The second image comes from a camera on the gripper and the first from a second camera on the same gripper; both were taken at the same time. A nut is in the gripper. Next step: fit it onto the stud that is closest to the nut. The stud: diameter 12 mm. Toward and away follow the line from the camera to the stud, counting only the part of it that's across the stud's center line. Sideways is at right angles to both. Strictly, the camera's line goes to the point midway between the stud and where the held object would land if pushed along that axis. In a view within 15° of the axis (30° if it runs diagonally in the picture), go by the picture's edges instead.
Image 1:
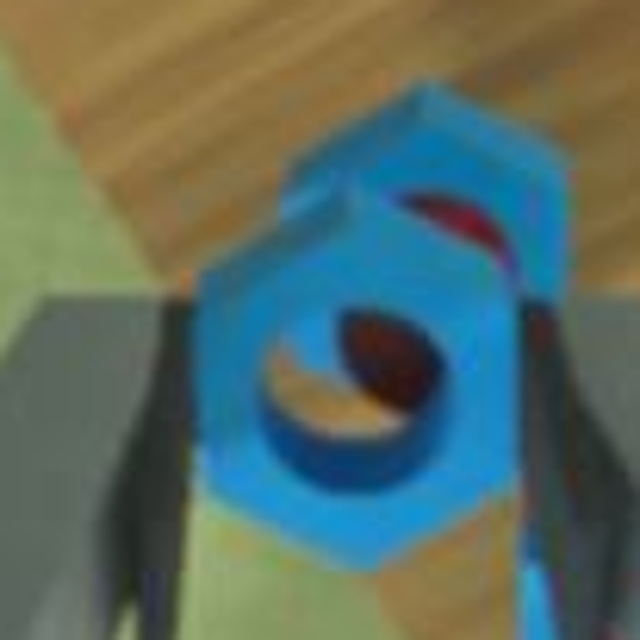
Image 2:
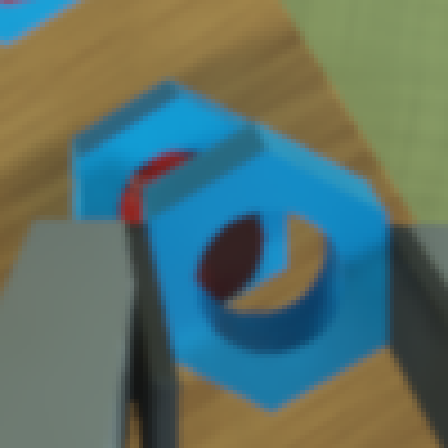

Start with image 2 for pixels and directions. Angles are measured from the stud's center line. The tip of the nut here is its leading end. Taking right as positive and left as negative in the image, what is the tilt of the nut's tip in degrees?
3.8°
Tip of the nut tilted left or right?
Right
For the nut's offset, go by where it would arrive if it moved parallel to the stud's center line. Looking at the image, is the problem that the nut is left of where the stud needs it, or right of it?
It's right of it.
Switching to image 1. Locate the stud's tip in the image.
(426, 340)
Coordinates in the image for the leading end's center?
(353, 347)
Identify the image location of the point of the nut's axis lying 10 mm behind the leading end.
(356, 401)
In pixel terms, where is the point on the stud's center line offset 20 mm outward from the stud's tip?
(424, 468)
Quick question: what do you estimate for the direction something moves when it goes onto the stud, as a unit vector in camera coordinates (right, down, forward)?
[0.10, -0.38, 0.92]
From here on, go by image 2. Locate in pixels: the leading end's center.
(255, 244)
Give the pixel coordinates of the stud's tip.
(200, 245)
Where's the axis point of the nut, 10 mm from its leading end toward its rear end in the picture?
(269, 281)
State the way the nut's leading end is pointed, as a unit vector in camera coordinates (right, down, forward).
[0.03, -0.13, 0.99]
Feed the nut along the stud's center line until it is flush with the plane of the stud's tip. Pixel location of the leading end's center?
(253, 242)
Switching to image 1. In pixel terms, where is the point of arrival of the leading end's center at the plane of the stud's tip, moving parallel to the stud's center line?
(353, 342)
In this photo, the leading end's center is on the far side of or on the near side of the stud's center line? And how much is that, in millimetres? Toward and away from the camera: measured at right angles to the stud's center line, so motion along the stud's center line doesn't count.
Far side, 0.4 mm
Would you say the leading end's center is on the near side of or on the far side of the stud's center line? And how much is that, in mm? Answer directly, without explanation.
Far side, 0.4 mm
